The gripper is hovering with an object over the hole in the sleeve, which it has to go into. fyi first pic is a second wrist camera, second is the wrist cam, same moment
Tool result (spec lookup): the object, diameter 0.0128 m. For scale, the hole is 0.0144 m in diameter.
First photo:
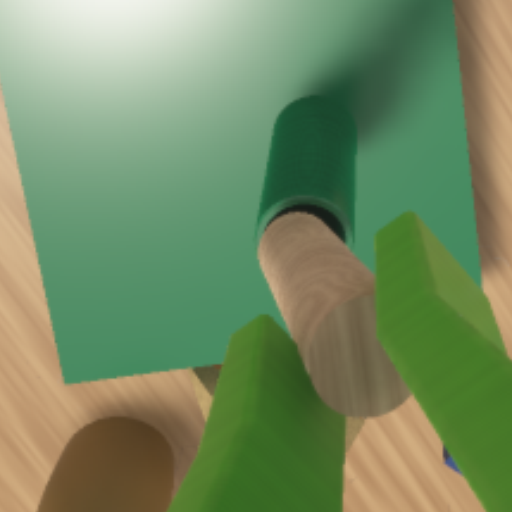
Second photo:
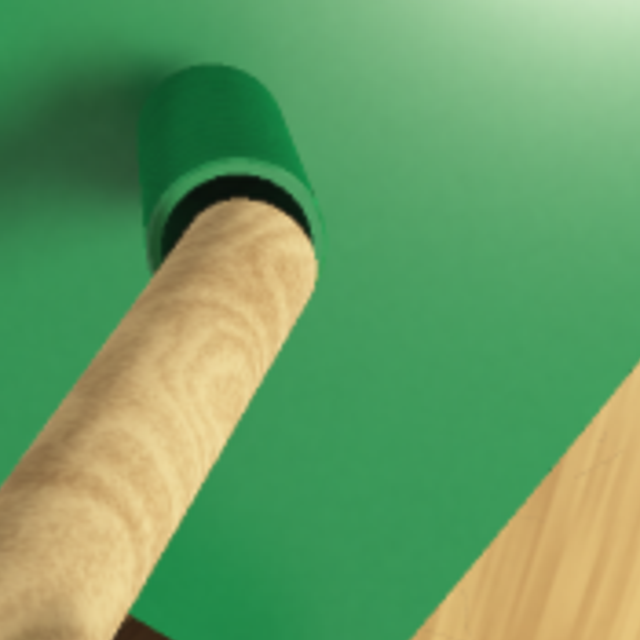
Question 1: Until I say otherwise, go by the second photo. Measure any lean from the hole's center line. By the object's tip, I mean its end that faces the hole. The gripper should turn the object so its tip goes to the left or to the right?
So the tip goes to the left.
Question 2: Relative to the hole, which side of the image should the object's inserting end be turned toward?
Left
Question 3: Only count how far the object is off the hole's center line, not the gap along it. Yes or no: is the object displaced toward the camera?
No
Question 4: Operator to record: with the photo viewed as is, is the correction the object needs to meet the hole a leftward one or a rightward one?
Leftward
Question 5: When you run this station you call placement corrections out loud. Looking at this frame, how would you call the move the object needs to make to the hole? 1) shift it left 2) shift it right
1
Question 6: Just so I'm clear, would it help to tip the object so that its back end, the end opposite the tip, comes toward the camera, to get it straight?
Yes
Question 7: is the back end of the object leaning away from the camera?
yes
